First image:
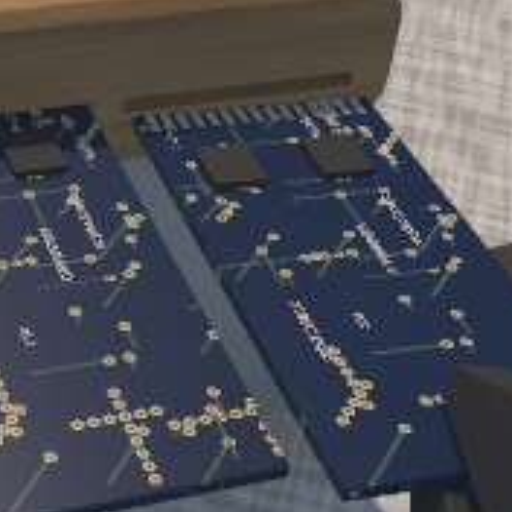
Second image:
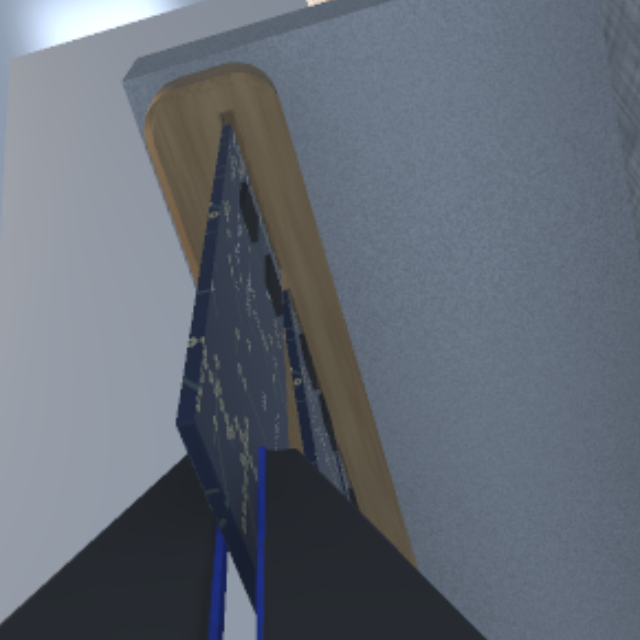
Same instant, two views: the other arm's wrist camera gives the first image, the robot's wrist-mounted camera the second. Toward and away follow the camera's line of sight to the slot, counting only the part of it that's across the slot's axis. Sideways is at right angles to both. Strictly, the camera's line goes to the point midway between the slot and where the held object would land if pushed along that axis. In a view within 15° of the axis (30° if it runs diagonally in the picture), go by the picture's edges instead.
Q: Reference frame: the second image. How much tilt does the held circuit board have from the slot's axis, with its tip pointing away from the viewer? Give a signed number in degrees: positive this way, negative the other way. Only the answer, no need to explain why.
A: -4
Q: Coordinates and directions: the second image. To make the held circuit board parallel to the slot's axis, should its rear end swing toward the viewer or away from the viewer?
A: Toward
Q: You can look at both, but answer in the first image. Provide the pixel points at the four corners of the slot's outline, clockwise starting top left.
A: [125, 101], [354, 74], [351, 87], [123, 115]
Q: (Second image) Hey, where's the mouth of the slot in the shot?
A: [251, 195]
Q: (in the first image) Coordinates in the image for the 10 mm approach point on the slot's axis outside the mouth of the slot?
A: [272, 139]
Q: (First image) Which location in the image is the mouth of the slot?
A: [241, 94]
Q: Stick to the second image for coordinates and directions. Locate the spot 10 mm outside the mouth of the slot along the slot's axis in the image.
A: [254, 217]
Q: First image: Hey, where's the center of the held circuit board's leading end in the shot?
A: [250, 111]
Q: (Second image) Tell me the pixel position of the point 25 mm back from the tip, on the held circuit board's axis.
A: [250, 284]
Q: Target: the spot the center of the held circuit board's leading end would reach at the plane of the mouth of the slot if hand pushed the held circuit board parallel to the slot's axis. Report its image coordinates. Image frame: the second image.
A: [252, 196]
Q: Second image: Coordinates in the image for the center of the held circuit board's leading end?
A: [253, 204]
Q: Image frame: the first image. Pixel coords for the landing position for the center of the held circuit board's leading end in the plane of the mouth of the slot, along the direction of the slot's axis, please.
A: [239, 94]
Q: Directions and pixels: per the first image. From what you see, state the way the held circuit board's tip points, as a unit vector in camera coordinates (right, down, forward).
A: [-0.26, -0.48, 0.84]
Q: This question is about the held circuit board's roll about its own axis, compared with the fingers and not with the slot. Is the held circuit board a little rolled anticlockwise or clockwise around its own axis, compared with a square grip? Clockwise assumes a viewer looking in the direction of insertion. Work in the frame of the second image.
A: Anticlockwise
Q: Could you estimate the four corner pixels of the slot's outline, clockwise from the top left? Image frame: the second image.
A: [219, 115], [231, 112], [281, 270], [270, 273]
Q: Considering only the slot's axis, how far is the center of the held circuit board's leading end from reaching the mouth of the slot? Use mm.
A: 3.7 mm
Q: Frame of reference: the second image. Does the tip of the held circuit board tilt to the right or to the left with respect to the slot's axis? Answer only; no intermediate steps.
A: Right
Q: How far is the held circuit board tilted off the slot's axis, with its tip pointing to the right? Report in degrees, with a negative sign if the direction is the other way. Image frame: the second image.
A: 4
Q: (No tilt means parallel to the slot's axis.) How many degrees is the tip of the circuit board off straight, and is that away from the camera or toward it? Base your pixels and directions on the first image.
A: 6°, away from the camera
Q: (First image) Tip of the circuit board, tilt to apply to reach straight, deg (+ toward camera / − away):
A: 6°
